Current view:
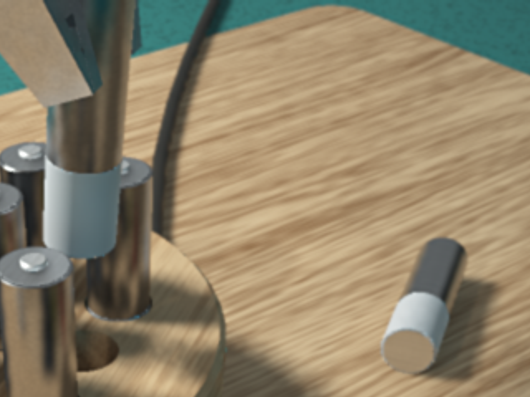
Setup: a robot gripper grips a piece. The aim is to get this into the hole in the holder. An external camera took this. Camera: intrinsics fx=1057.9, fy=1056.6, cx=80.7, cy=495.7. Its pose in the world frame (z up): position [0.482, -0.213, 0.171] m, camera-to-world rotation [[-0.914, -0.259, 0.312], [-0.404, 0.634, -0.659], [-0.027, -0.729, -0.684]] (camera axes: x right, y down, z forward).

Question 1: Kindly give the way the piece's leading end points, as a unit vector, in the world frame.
[0.08, 0.01, -1.00]
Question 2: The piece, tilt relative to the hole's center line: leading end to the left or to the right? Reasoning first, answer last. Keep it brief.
Leading end at [79, 240]
30 mm back along its center line: [87, 92]
If it were straight, that would be at [74, 90]
The difference has a component of 12.5 px to the right
At about 5.61 px/mm, that's 12.5 / 5.61 = 2.2 mm
Its upper end leans asin(2.2 / 30) = 4° that way, so its leading end points to the left
So: Left
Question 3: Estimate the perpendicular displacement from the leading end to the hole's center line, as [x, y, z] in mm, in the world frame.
[0.0, 0.0, 0.0]
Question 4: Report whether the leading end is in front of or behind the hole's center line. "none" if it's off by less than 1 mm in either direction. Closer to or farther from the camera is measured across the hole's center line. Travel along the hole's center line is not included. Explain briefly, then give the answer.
Leading end at [79, 240], hole at [83, 350]
Gap along the axis ≈ 26.4 mm
Pushed straight in, it lands at [82, 350]
Its miss has a component of 0.1 px away from the viewer
Scale that way ≈ 2.71 px/mm
Offset = 0.1 / 2.71 = 0.0 mm
So: none
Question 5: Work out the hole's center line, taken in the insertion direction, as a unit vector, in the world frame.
[0.00, 0.00, -1.00]
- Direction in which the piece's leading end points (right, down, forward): [-0.05, 0.71, 0.70]
